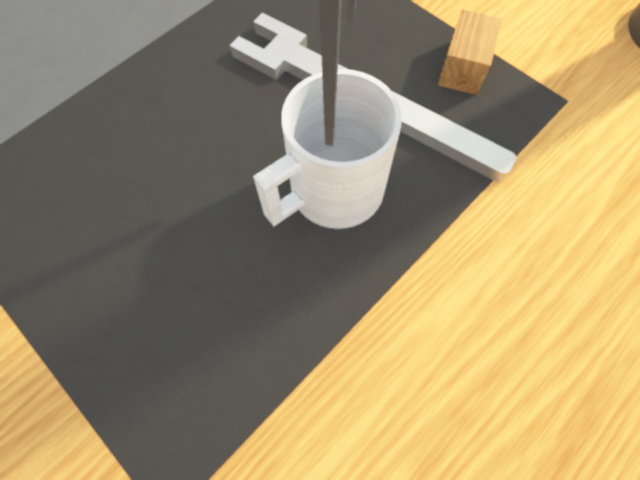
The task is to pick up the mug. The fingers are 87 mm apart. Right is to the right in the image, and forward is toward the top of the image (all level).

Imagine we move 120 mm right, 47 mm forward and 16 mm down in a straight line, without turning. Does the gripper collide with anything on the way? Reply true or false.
false
